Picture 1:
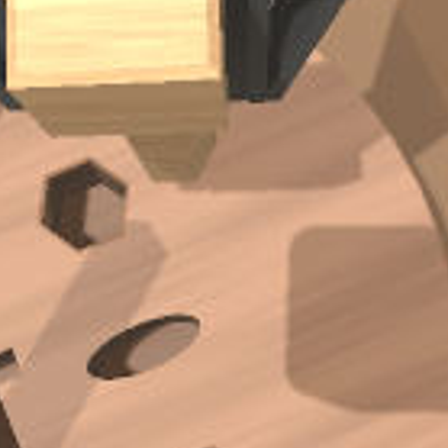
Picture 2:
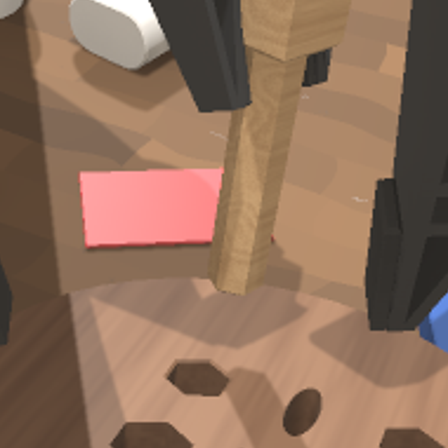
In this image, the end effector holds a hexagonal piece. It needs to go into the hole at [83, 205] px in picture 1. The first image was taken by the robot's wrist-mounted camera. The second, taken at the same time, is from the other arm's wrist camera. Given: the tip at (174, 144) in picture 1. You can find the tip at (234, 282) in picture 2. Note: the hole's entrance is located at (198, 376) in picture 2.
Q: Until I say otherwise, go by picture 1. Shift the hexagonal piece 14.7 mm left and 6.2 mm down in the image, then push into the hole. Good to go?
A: Not yet. Swing the hexagonal piece's back end 2° right, pivoting on its tip. Roll it 22° counterclockwise, as seen from its back end. Then make that move, and guide it straight in.
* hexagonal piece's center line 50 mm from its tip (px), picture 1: (141, 59)
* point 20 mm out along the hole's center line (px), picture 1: (68, 184)
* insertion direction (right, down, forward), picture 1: [0.06, 0.16, 0.99]
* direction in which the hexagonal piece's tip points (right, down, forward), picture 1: [0.10, 0.14, 0.99]
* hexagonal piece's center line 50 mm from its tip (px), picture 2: (272, 60)
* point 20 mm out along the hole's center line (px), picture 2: (212, 299)
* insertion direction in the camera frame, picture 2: [-0.13, 0.78, 0.61]
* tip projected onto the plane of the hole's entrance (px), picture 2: (223, 341)
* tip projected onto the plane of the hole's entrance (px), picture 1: (177, 164)
